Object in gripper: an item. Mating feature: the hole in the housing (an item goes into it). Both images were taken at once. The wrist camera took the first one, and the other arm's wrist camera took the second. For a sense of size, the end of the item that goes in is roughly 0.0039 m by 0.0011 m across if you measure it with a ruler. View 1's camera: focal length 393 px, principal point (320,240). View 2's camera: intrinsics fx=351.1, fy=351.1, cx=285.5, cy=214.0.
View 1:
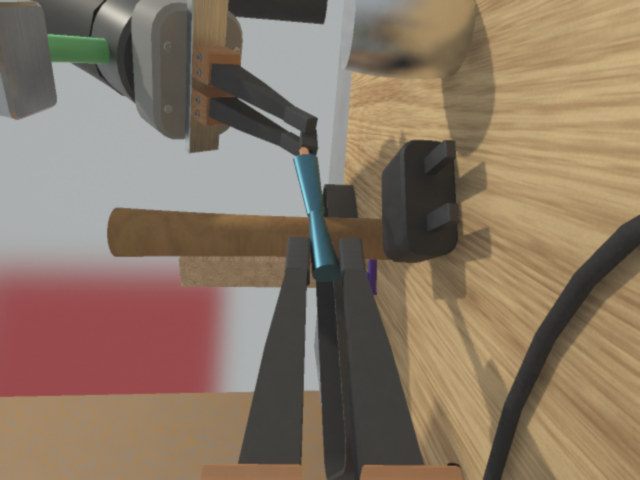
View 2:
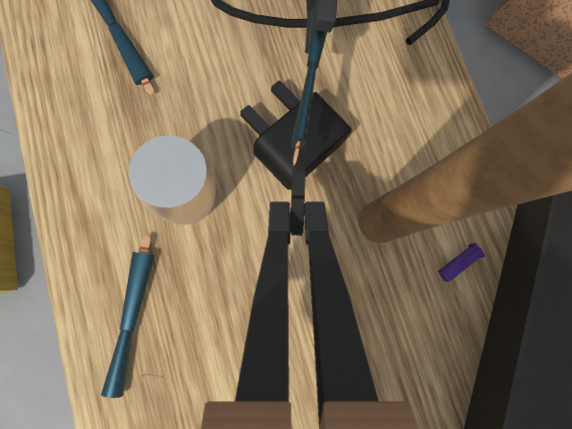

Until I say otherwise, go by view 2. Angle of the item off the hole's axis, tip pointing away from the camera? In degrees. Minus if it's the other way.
-7
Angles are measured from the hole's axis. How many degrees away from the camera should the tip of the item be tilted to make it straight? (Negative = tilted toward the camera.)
7°
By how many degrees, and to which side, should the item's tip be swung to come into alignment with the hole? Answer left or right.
7 degrees, right
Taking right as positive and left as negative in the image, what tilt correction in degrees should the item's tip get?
7°
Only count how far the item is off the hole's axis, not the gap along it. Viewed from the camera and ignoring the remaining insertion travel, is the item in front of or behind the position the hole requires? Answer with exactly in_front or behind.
in_front
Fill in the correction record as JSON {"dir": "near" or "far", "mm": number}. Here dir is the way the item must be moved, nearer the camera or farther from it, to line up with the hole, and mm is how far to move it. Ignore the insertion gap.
{"dir": "far", "mm": 3}
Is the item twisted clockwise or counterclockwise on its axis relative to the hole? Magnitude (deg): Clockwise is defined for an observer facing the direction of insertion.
Unclear from this view: probably between 8° clockwise and 19° counterclockwise. A closer look or another angle would help.
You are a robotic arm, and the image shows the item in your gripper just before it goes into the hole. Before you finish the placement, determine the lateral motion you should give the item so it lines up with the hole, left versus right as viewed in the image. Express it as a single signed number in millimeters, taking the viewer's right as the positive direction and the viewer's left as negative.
+2 mm
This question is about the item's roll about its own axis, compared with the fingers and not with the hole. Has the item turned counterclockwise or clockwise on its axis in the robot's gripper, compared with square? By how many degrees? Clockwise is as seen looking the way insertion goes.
Unclear from this view: somewhere between 12° clockwise and 16° counterclockwise. I'd look again from closer, or from another side.
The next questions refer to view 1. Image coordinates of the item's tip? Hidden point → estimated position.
(303,148)
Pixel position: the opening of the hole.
(308,151)
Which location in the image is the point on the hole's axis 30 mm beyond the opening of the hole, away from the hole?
(309,182)
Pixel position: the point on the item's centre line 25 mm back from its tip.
(309,182)
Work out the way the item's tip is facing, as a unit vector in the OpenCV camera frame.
[-0.13, -0.70, 0.70]
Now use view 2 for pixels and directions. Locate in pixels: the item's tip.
(294,164)
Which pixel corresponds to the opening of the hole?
(298,172)
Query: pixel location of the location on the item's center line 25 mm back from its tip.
(304,107)
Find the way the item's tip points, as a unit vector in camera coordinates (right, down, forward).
[-0.18, 0.95, -0.27]
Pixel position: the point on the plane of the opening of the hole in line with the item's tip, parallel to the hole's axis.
(294,170)
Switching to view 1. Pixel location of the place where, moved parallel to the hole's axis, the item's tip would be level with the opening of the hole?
(303,146)
